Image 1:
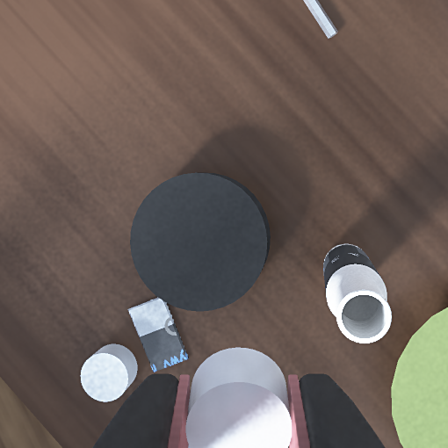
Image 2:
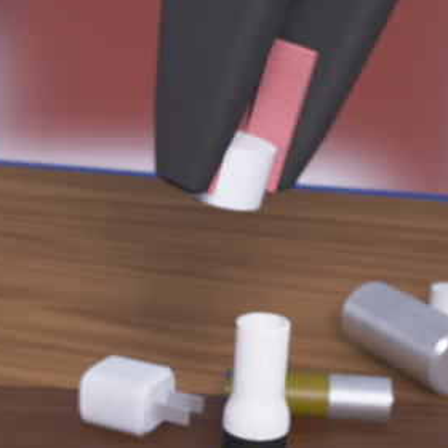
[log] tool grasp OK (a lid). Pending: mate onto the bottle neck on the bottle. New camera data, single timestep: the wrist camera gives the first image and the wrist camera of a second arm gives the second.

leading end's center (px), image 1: (238, 390)
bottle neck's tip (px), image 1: (364, 316)
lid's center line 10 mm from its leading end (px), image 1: (238, 419)
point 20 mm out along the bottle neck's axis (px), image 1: (371, 337)
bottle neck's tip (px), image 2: (263, 321)
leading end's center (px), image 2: (219, 196)
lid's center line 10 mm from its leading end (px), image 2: (231, 153)
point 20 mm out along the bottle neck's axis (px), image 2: (268, 248)
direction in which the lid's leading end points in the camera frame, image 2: [-0.21, 0.87, 0.45]
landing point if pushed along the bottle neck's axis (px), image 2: (211, 352)
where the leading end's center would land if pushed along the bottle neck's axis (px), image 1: (256, 338)
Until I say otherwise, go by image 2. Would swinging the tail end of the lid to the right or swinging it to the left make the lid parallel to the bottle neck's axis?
left
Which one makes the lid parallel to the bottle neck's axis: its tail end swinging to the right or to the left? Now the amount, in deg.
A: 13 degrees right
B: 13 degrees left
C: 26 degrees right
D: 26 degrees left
B
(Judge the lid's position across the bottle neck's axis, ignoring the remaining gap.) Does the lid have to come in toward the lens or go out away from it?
out
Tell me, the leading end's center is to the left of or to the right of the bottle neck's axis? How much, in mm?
left, 13 mm
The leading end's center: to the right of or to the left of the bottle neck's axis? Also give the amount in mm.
left, 13 mm
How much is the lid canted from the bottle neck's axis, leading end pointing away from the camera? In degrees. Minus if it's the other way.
2
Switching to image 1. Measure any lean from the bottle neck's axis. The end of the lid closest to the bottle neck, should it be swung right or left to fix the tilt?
It should be swung right.
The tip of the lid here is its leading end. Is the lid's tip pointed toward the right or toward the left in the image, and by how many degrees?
Toward the left, 7°
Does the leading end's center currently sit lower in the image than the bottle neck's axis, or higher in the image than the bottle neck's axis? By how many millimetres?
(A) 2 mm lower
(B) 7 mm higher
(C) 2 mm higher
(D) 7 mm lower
D
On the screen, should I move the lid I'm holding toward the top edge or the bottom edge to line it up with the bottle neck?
top
